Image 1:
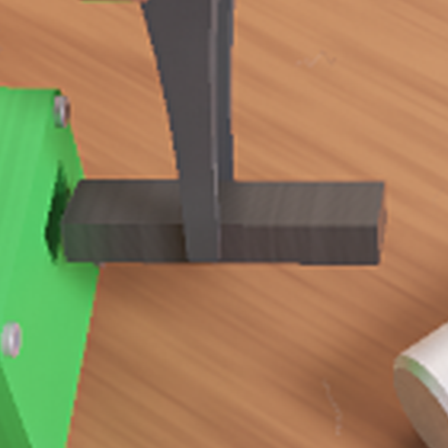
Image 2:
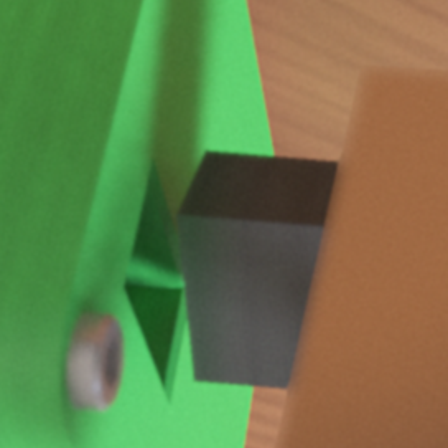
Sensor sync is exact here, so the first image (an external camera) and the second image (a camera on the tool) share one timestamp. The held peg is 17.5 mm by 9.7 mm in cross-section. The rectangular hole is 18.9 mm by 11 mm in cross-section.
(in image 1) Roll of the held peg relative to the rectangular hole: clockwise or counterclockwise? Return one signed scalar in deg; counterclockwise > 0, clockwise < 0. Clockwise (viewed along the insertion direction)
-21
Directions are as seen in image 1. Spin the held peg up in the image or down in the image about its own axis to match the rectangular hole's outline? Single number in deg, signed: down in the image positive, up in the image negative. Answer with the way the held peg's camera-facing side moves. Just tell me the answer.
+21
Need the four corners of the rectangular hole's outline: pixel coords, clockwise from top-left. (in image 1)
[60, 161], [69, 193], [54, 265], [44, 234]
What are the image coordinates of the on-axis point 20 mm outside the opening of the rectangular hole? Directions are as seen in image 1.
[152, 216]
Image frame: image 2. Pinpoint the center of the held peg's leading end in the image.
[199, 267]
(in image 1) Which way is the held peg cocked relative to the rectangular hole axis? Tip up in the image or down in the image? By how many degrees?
down, 1°
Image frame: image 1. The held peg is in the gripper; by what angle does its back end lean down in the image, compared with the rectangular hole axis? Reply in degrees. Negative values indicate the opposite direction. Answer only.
-1
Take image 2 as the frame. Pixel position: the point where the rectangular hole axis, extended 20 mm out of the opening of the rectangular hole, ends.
[399, 299]
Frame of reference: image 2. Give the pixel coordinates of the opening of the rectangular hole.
[161, 286]
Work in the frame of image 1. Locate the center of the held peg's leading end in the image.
[72, 220]
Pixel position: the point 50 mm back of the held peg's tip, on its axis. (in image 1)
[307, 222]
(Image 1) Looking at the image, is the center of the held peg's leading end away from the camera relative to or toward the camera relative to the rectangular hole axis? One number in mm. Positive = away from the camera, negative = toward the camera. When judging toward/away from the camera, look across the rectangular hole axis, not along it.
+1.7
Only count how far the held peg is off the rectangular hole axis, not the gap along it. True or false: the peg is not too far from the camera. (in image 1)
False
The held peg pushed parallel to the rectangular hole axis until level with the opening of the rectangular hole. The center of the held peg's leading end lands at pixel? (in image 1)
[59, 219]
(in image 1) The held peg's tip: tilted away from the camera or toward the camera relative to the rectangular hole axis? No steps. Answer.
away
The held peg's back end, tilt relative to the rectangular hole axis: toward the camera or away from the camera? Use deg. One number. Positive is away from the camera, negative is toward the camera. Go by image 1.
-2
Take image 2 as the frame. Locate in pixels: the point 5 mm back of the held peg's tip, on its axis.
[258, 272]
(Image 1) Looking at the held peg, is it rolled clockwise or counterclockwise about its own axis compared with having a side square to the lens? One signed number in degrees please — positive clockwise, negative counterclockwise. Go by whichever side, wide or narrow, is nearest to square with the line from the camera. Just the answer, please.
-32
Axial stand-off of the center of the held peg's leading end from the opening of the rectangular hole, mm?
2.8 mm
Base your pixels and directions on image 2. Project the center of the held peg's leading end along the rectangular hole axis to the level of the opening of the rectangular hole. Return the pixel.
[166, 265]
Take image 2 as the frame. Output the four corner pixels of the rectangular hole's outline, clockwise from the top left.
[152, 167], [190, 288], [169, 396], [126, 285]
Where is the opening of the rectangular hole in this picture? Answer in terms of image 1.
[57, 213]
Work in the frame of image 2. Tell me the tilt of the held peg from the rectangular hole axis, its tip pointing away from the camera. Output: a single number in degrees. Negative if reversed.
+1
